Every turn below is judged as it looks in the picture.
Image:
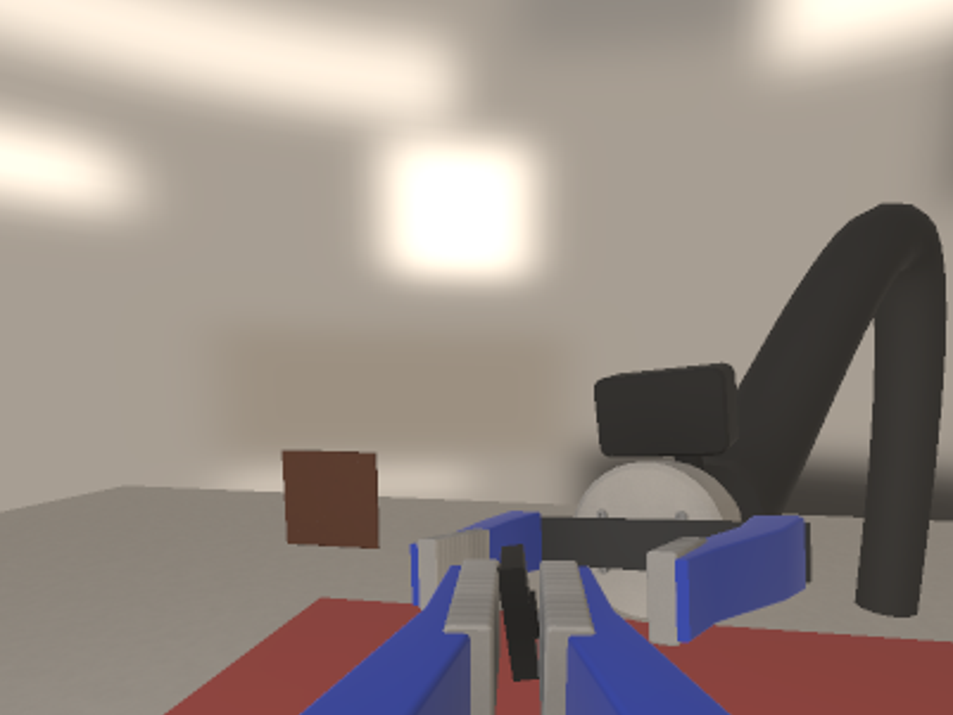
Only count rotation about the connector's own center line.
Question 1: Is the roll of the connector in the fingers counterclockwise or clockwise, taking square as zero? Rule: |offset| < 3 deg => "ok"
counterclockwise
